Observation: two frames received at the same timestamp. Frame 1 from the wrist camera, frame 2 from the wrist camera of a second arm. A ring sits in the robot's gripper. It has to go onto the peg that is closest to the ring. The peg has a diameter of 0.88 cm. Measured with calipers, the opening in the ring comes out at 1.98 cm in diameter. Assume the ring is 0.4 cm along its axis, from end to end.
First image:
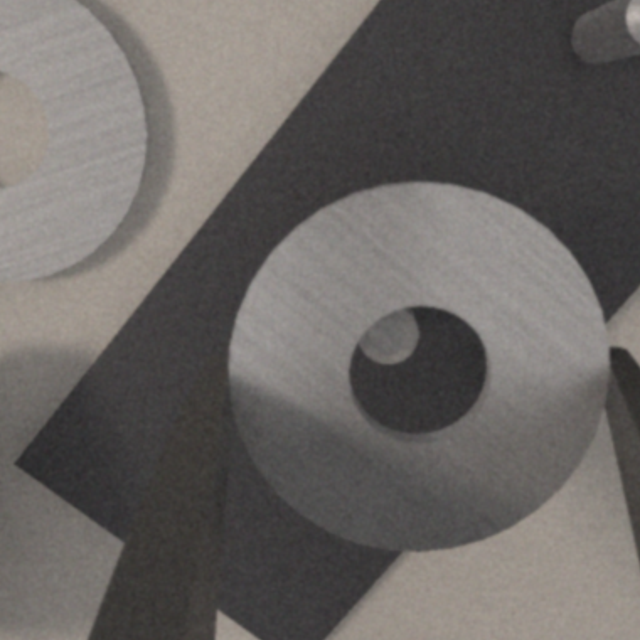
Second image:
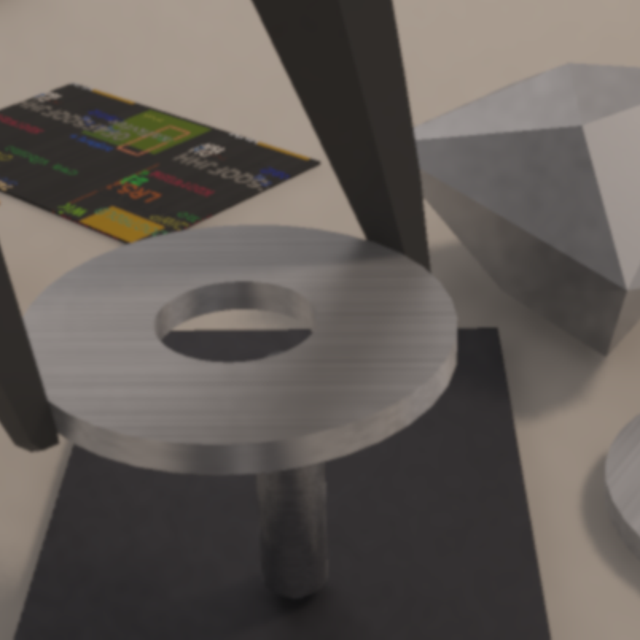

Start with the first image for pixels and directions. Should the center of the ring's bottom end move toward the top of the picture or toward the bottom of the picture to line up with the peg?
Up
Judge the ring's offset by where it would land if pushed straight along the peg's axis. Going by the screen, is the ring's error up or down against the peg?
The error is down on the screen.
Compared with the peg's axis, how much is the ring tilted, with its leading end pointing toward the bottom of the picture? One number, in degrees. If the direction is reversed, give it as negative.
0
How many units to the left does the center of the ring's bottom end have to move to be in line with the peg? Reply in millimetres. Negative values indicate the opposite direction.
4
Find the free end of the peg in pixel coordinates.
(388, 337)
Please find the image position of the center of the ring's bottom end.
(417, 368)
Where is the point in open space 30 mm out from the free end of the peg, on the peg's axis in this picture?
(401, 399)
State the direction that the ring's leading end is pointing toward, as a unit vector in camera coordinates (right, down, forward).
[-0.03, -0.21, 0.98]
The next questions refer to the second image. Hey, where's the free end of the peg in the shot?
(285, 361)
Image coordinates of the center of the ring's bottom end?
(237, 349)
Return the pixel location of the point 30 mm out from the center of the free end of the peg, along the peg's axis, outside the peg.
(275, 132)
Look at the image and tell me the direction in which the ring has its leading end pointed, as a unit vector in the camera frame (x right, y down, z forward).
[0.06, 0.89, 0.45]
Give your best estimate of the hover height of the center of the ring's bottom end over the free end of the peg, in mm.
1
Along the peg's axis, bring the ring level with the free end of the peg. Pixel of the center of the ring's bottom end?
(238, 359)
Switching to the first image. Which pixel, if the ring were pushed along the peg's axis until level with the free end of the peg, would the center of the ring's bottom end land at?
(417, 365)
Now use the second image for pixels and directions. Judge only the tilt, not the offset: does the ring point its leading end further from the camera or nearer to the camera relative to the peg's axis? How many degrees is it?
0°
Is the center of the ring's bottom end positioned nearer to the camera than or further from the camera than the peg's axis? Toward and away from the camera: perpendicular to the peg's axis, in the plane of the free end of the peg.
Further
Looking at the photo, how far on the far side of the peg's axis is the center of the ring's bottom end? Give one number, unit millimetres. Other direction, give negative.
1
